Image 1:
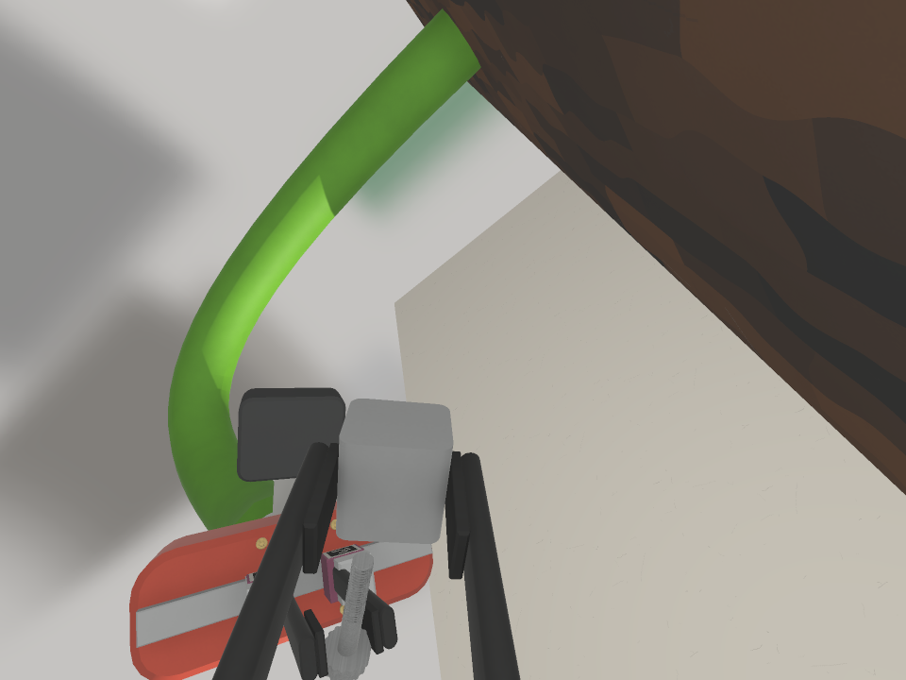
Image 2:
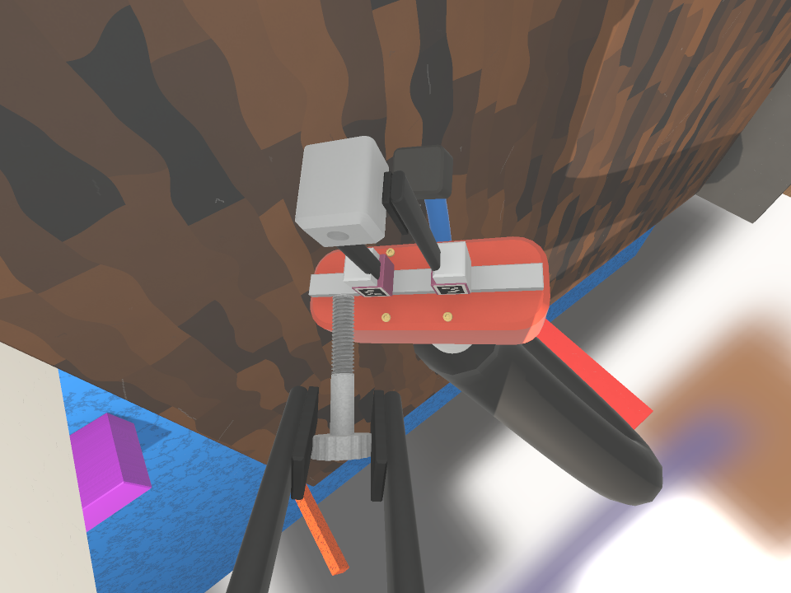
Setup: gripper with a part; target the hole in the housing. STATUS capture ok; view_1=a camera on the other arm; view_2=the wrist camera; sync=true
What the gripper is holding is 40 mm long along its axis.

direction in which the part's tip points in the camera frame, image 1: [0.21, -0.92, -0.34]
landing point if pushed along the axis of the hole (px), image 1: (367, 497)
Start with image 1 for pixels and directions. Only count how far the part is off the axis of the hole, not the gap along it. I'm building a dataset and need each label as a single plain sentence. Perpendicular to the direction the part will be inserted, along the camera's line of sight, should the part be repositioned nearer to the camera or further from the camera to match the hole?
It should be repositioned nearer to the camera.
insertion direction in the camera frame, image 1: [0.12, -0.93, -0.34]
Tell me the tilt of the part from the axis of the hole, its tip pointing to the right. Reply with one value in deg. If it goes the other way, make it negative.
5
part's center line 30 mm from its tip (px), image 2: (342, 414)
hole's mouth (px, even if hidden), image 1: (393, 518)
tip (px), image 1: (363, 560)
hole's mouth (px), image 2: (338, 236)
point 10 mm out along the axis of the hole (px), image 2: (334, 267)
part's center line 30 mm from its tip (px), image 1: (349, 636)
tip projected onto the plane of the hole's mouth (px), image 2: (350, 224)
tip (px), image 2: (343, 297)
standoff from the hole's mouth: 2.1 cm
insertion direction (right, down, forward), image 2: [0.05, -0.97, 0.26]
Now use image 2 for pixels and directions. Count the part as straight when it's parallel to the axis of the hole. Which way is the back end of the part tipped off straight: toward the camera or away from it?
The back end is tipped toward the camera.
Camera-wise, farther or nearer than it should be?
Nearer
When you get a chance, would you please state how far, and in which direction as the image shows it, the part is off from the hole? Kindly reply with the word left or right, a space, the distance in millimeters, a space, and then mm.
right 3 mm
